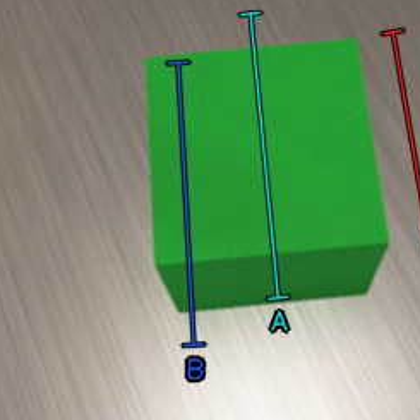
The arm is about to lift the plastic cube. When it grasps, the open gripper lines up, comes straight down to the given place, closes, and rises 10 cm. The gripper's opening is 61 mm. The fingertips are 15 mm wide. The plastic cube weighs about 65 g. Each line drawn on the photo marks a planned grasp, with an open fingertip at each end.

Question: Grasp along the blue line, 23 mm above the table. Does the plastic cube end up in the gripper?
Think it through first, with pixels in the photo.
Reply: Open fingertips: (178, 62) and (193, 344)
Way in: clear.
The fingers overlap it by 19 mm from their tips.
Width at the pads: 41 mm
Once gripped, the pads press on it head-on.
Weight: about 65 g
Center of mass: (262, 183), 17 mm horizontally from the middle of where it's gripped
The pads can hold that.
Answer: Yes.
